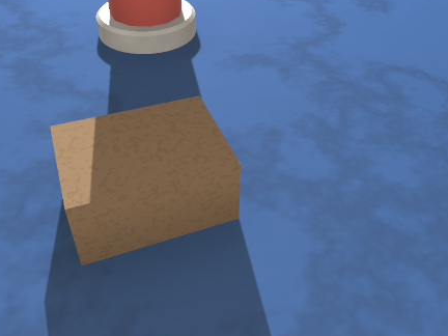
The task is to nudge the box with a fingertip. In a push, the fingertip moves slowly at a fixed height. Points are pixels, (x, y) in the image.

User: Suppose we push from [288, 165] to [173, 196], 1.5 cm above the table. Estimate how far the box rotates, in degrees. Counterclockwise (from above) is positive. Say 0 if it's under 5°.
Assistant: -21
